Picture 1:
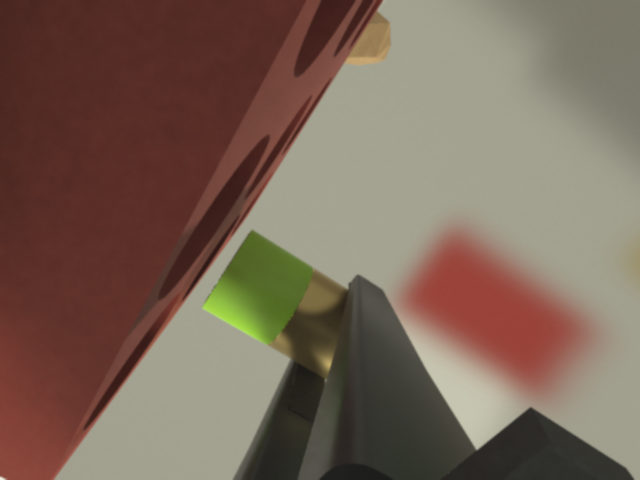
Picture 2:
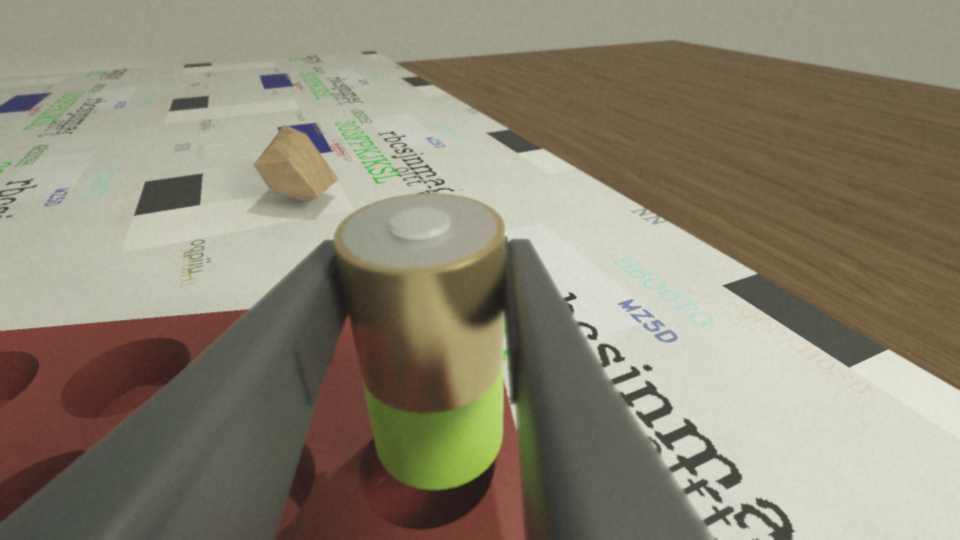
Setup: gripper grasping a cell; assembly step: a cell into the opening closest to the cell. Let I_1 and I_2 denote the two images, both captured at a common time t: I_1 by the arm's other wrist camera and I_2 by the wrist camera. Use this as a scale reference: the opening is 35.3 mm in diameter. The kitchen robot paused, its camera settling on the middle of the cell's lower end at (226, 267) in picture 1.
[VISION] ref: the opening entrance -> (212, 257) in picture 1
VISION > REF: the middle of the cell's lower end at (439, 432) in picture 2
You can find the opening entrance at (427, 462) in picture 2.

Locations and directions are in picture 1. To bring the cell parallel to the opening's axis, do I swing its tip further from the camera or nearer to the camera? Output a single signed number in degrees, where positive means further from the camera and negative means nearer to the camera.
-0.3

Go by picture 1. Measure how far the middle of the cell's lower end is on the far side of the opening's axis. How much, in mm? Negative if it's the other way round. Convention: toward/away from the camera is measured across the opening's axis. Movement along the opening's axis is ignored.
5.6

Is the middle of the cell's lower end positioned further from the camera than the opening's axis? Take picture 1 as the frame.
Yes

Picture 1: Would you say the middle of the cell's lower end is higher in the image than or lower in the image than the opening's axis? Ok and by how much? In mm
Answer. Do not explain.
Lower, 0.4 mm
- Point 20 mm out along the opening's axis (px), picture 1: (261, 287)
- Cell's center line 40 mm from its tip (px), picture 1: (319, 322)
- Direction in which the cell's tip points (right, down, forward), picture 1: [-0.83, -0.53, -0.16]
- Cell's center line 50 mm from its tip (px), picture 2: (424, 273)
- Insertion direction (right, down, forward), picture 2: [0.00, 0.84, 0.54]
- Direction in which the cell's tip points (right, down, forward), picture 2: [0.02, 0.84, 0.54]
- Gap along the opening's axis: 6.1 mm
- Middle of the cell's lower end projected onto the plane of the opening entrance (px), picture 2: (440, 447)
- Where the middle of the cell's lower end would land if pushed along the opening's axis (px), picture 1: (212, 258)
